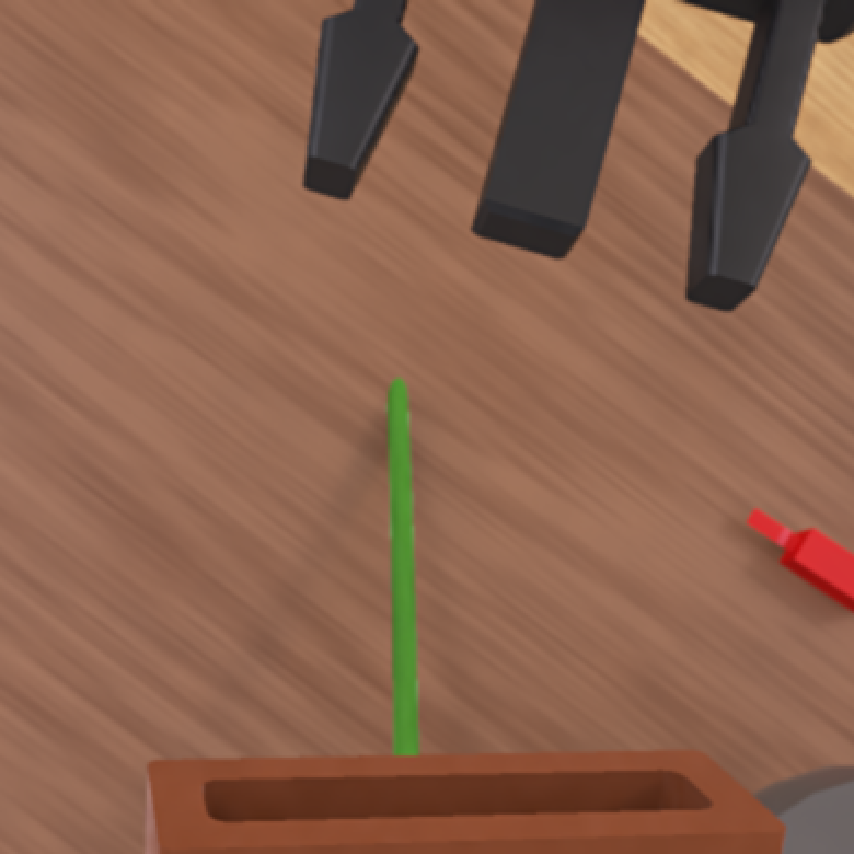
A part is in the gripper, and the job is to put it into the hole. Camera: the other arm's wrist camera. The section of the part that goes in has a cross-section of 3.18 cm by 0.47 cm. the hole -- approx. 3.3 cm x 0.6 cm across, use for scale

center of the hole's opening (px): [459, 794]
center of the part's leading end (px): [524, 236]
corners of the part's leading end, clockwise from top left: [306, 154], [759, 286], [729, 313], [301, 188]
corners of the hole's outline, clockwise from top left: [199, 779], [678, 769], [719, 809], [209, 822]
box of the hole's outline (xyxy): [199, 769, 719, 822]
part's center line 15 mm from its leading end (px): [582, 23]
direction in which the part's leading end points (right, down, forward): [-0.28, 0.95, -0.15]
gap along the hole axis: 35 mm
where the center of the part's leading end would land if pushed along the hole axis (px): [472, 747]
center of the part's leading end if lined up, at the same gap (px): [513, 239]
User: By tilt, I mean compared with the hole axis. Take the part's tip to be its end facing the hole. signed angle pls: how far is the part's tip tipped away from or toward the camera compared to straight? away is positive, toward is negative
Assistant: -27°
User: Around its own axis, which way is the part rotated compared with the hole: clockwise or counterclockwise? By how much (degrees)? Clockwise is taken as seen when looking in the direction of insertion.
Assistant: clockwise, 11°
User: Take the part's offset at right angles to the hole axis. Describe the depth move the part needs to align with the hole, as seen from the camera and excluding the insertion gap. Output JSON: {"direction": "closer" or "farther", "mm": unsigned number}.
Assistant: {"direction": "closer", "mm": 8}
